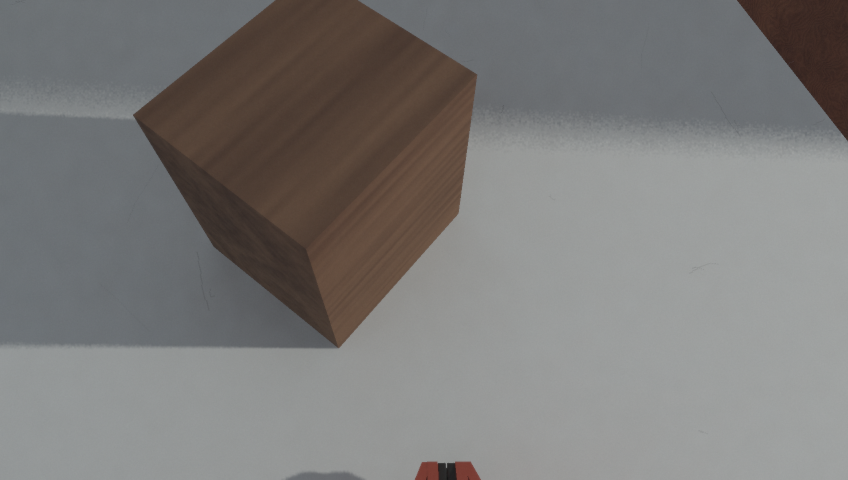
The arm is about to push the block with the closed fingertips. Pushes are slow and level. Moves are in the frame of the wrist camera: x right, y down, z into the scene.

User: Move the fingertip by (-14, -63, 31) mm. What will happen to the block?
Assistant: It slides, and turns counterclockwise by about 20° (seen from above).
